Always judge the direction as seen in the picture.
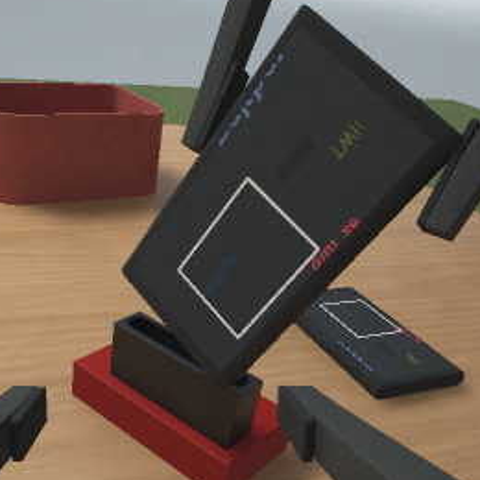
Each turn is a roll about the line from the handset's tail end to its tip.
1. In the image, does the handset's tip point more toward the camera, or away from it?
away
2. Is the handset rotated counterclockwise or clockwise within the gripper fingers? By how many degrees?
counterclockwise, 3 degrees
